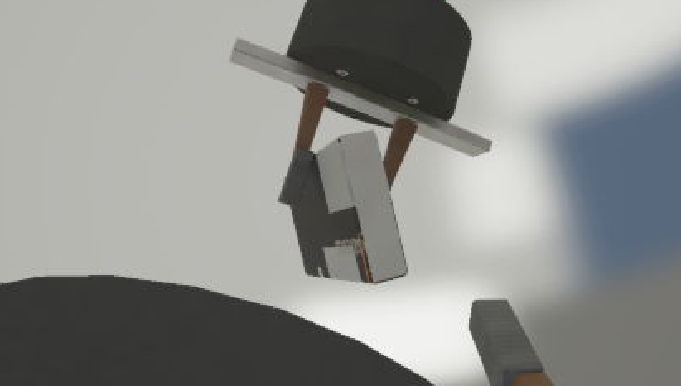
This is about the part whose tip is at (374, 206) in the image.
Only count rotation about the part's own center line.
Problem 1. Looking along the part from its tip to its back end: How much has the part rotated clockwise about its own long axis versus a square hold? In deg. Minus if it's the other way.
-30.9
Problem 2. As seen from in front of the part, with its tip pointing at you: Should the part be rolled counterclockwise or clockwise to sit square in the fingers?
clockwise
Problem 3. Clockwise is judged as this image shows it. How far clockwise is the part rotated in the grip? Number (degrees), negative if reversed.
-30.9
